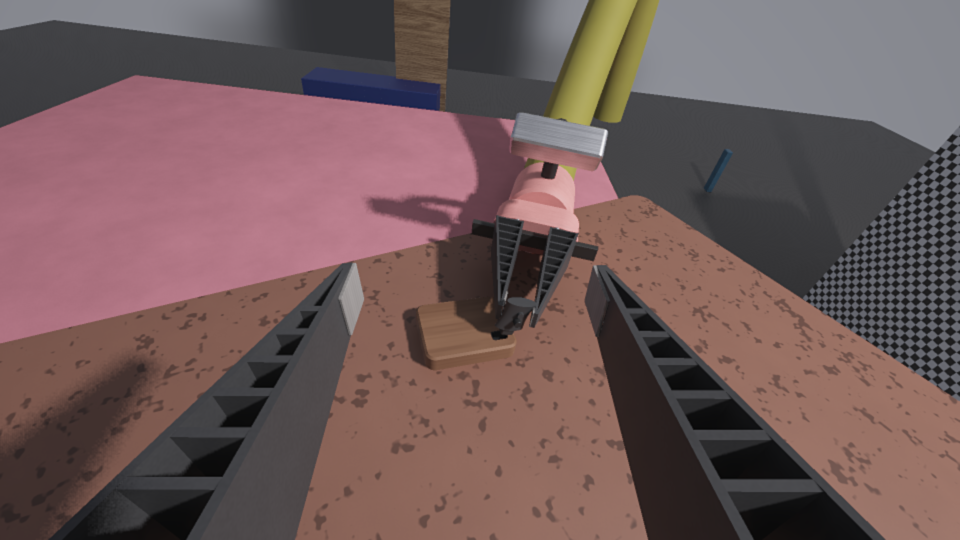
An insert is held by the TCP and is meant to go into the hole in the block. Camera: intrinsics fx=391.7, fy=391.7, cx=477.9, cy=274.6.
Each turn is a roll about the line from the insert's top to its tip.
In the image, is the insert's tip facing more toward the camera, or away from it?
Away
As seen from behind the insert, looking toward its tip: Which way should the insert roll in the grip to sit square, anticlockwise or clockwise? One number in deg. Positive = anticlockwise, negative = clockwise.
-28
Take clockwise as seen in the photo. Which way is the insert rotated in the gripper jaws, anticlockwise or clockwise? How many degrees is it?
Anticlockwise, 28°
